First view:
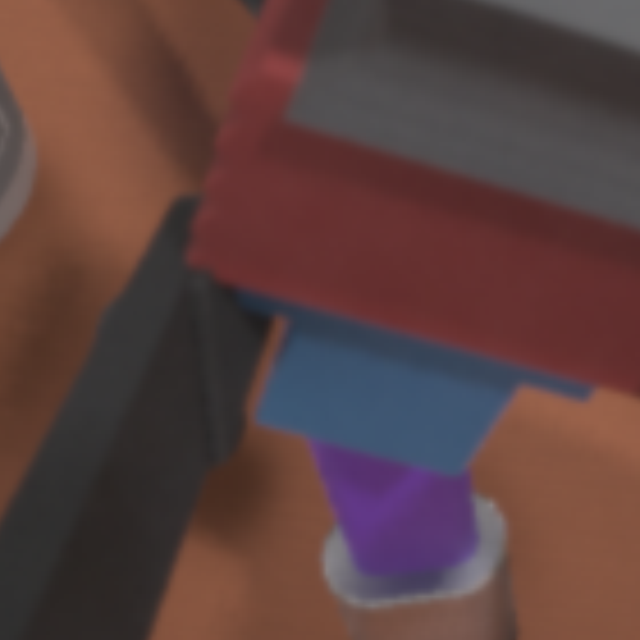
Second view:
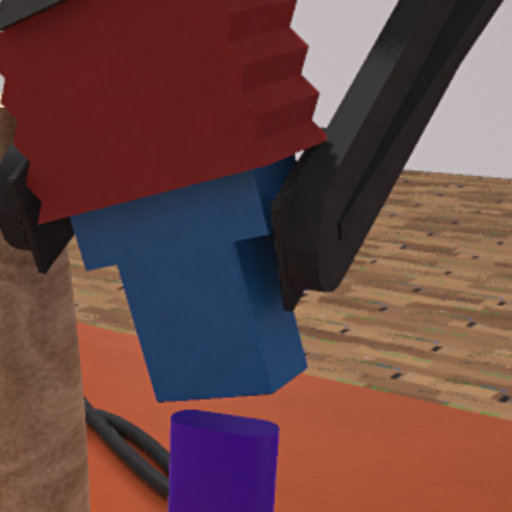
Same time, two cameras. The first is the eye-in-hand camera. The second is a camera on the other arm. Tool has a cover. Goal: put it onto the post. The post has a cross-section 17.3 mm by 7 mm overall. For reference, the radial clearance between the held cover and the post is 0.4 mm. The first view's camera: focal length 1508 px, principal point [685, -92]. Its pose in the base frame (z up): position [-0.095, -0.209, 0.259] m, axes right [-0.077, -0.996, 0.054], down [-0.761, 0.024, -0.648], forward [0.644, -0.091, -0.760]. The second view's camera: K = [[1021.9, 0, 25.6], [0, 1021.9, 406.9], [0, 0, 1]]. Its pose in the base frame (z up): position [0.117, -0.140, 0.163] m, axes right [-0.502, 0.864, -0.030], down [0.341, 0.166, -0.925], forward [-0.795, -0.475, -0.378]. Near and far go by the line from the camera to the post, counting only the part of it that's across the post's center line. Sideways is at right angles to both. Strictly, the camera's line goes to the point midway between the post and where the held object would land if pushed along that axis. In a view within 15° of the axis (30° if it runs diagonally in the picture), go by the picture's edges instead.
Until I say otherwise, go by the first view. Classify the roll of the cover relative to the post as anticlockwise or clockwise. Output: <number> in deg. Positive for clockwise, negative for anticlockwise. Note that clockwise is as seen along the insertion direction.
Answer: 15.0
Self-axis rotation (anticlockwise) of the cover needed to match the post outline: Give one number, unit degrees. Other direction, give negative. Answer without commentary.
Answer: 15.0
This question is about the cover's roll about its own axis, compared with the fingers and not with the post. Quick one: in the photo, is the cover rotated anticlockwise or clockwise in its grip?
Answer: It's rotated clockwise in its grip.
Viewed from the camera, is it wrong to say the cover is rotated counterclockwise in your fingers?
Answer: Yes
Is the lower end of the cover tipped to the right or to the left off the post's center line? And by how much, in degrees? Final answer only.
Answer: 17.4° left
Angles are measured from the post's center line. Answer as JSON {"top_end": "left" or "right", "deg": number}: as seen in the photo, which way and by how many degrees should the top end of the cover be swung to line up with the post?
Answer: {"top_end": "left", "deg": 17.4}
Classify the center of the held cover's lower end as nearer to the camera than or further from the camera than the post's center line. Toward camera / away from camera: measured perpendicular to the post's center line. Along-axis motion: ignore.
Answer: nearer
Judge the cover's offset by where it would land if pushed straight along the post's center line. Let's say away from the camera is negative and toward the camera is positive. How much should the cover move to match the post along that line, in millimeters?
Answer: -3.4 mm
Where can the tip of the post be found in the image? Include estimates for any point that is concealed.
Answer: [375, 385]
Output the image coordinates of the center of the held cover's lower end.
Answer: [372, 397]
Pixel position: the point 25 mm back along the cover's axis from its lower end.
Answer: [429, 288]
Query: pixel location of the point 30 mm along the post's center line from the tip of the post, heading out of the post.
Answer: [342, 255]
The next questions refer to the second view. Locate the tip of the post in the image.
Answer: [224, 422]
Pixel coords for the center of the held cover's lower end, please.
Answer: [230, 386]
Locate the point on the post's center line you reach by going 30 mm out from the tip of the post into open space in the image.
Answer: [233, 234]
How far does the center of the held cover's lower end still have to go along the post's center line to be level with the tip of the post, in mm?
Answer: 4.9 mm
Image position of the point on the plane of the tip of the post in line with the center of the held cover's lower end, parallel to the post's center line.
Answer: [229, 414]
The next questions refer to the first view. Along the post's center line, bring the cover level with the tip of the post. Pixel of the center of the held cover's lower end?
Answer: [377, 416]
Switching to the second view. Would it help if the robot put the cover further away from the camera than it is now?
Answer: No
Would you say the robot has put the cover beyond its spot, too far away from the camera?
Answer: Yes
